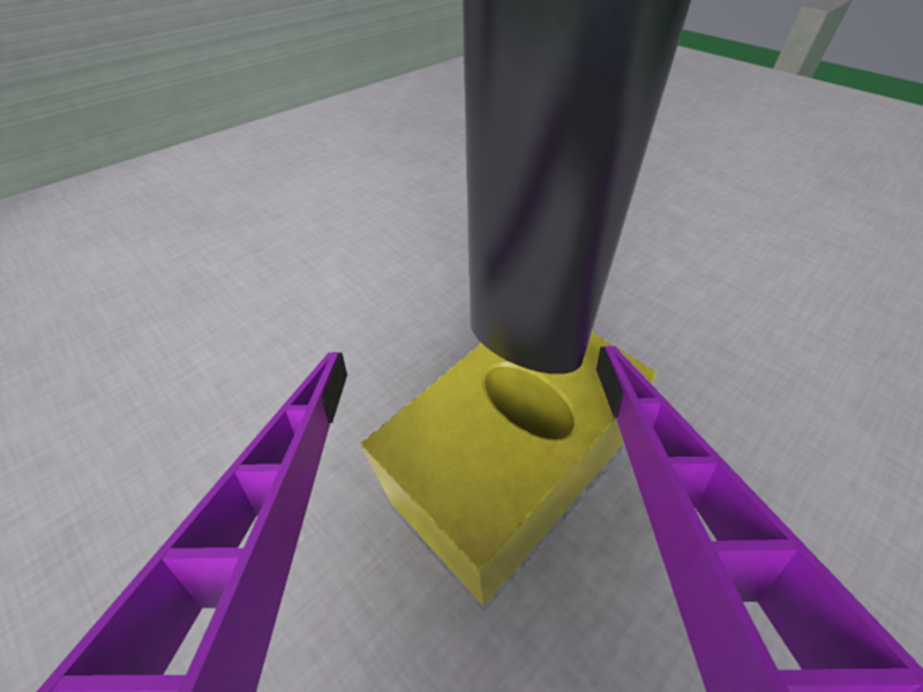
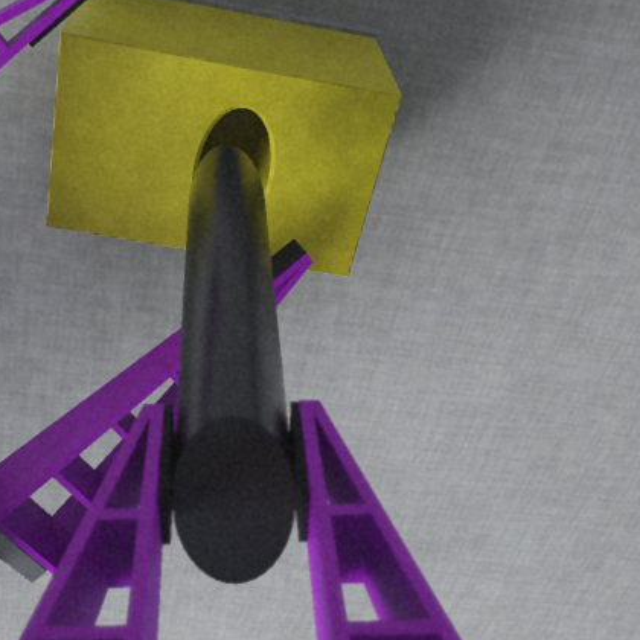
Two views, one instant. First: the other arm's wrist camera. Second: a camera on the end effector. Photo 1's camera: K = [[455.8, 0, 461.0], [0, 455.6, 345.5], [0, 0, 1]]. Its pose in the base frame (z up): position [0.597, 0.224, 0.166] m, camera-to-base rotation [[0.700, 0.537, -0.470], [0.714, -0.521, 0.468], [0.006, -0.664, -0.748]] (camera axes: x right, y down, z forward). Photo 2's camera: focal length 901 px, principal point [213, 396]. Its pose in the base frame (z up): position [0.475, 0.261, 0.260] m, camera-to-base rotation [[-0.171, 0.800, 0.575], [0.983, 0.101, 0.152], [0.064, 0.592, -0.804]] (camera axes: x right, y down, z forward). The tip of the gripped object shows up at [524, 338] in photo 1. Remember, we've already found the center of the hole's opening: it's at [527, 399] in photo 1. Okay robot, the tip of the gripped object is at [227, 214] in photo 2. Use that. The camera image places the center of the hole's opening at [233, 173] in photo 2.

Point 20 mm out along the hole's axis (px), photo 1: [532, 359]
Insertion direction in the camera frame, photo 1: [0.06, 0.61, 0.79]
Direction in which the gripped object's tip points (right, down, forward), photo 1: [0.03, 0.62, 0.78]
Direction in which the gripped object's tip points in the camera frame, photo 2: [0.00, -0.59, 0.80]
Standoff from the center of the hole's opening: 28 mm
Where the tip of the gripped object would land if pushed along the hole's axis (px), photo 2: [228, 165]
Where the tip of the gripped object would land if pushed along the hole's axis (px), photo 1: [519, 398]
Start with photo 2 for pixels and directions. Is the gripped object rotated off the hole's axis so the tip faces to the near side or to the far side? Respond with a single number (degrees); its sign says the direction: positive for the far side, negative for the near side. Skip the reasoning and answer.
-1.0
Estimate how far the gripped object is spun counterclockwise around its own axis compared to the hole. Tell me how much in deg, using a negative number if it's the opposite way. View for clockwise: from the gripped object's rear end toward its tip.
11.6
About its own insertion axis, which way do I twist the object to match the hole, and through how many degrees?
Clockwise, through 11.6 degrees.
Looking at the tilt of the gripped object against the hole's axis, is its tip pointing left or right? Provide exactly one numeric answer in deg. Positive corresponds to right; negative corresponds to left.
-1.4
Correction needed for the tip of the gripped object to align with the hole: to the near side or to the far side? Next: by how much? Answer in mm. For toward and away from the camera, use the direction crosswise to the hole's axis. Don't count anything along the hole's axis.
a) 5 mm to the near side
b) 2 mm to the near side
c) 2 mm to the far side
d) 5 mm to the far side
c
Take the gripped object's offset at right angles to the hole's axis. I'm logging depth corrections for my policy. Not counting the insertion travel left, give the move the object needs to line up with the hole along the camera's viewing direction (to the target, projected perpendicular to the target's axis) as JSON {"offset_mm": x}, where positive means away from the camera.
{"offset_mm": 2}
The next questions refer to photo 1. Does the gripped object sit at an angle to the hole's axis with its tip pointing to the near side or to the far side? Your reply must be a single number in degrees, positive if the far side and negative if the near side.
-0.8
